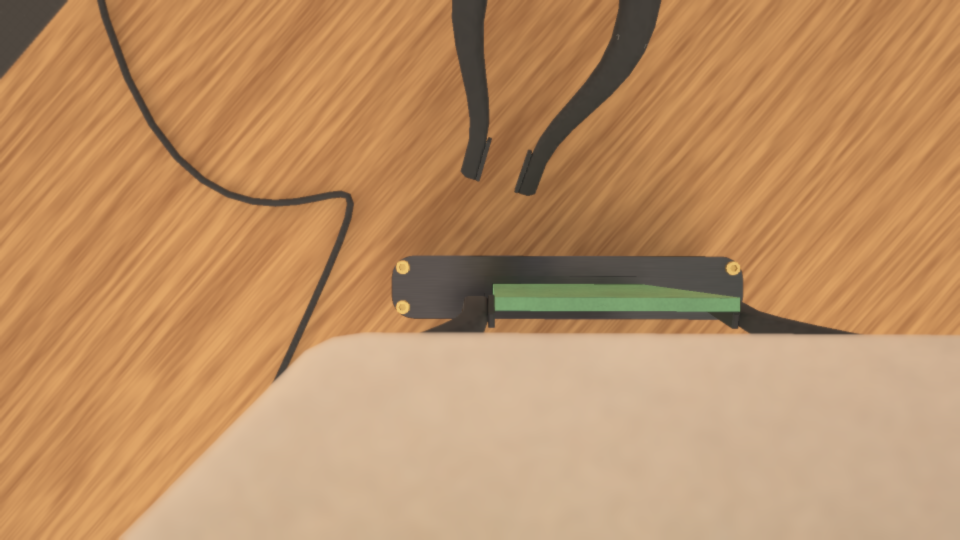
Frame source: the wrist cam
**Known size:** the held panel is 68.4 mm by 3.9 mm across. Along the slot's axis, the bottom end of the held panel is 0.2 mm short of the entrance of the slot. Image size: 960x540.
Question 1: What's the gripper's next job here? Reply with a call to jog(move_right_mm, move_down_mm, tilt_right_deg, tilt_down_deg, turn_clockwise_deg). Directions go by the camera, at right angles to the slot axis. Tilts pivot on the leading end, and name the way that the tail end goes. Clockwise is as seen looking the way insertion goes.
jog(-0.2, 0.2, 0, 0, 0)

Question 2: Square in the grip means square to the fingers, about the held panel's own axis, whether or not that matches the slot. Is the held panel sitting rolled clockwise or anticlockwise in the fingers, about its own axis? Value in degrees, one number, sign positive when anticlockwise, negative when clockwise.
0
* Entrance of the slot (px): (567, 288)
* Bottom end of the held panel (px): (567, 288)
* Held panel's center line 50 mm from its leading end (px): (588, 294)
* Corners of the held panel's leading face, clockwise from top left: (493, 283), (642, 284), (642, 292), (493, 292)
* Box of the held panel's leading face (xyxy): [493, 283, 642, 292]
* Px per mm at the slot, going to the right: 2.2
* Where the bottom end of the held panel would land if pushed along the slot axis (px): (567, 288)
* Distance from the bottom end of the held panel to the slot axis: 0.3 mm
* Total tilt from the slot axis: 0 degrees
